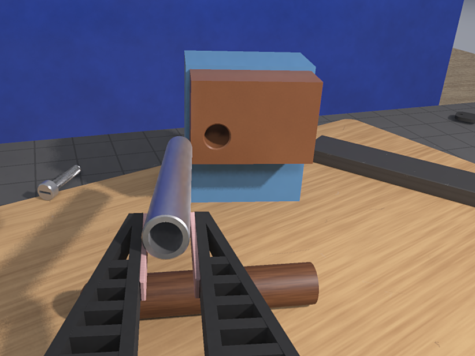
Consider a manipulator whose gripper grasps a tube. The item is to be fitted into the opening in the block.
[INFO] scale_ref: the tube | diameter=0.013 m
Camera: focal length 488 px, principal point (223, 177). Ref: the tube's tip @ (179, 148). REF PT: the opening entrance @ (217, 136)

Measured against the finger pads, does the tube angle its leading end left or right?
right
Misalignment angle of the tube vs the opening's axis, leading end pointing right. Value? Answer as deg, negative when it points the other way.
1
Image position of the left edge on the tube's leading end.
(166, 150)
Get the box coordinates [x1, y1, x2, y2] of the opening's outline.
[204, 124, 229, 148]
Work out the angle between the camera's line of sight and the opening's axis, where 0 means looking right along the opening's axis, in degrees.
22
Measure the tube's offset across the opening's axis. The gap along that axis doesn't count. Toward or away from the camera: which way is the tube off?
Away from the camera
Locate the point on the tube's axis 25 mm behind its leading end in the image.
(177, 159)
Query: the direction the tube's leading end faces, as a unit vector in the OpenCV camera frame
[-0.06, -0.25, 0.97]
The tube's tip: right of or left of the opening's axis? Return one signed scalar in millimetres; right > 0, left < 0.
-20.0
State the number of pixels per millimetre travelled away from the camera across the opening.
1.8
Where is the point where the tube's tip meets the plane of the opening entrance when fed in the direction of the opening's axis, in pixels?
(179, 143)
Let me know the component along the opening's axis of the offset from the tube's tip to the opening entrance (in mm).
6.7
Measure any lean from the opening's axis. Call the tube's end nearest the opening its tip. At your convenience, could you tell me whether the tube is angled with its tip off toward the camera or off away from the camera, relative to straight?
Away
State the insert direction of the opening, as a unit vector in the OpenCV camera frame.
[-0.09, -0.44, 0.89]
